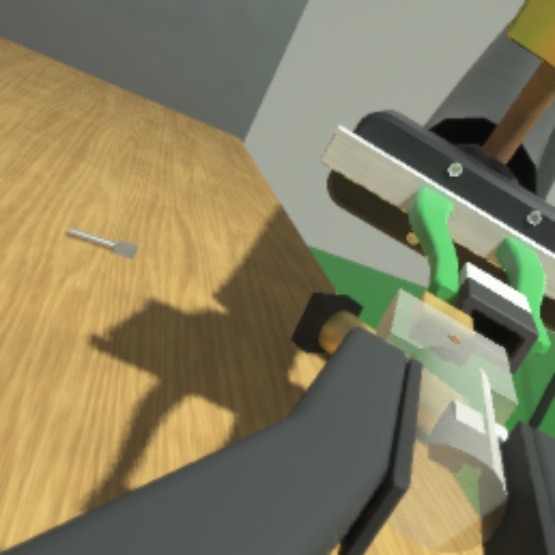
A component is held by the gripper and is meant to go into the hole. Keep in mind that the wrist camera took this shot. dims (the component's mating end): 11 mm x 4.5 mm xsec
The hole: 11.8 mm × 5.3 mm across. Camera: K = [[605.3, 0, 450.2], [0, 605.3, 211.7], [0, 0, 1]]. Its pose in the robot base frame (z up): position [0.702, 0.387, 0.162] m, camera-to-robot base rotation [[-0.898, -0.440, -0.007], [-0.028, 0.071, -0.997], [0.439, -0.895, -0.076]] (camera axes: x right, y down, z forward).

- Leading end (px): (442, 312)
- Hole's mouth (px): (491, 335)
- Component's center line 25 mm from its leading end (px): (442, 371)
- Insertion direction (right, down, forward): [0.00, -0.19, 0.98]
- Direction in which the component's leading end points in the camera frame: [-0.01, -0.20, 0.98]
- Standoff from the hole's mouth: 4 mm
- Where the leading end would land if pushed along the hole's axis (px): (442, 305)
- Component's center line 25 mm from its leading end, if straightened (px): (440, 370)

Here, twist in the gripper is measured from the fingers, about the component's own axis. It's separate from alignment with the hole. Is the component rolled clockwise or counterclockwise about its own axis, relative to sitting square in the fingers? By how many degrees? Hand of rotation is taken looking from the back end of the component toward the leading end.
0.3° counterclockwise

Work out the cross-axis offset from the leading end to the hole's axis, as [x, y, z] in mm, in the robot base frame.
[-11.7, -1.0, -1.3]

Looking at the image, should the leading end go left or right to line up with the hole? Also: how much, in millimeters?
9 mm right

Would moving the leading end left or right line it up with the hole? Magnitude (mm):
9 mm right

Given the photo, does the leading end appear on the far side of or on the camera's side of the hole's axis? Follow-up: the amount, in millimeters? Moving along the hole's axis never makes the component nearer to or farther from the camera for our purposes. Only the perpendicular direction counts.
7 mm to the camera's side

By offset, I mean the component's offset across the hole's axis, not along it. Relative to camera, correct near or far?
Far

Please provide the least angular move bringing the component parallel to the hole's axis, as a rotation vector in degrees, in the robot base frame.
[0, 0, -1]
